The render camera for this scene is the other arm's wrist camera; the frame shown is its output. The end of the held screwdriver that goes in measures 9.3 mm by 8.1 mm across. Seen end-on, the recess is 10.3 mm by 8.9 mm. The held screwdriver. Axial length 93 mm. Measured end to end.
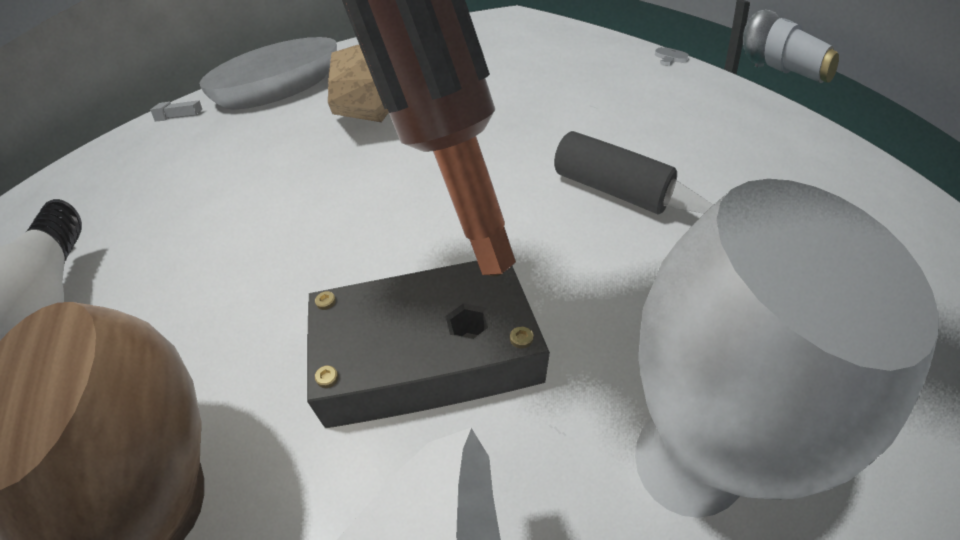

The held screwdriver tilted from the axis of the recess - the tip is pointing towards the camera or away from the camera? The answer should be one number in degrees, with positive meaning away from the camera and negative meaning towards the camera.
-13
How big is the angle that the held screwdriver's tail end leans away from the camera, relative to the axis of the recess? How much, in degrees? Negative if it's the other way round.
+13
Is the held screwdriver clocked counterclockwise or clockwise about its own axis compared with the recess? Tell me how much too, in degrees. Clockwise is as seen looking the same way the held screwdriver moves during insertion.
Clockwise, 1°
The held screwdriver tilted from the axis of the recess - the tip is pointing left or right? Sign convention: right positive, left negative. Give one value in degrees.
+15
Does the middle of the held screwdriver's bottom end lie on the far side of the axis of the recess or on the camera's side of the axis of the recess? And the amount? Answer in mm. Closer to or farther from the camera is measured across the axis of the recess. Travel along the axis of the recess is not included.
Far side, 2 mm
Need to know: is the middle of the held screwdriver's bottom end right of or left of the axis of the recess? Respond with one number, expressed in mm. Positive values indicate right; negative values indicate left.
+8
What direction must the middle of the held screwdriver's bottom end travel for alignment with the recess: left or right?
Left
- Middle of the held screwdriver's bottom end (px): x=497, y=265
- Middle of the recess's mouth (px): x=468, y=321
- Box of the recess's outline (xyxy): [450, 306, 487, 335]
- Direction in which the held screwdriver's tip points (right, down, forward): [0.31, 0.81, 0.50]
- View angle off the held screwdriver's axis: 60°
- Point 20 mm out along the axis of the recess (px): x=464, y=263
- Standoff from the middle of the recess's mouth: 17 mm
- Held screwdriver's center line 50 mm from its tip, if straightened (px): x=494, y=48
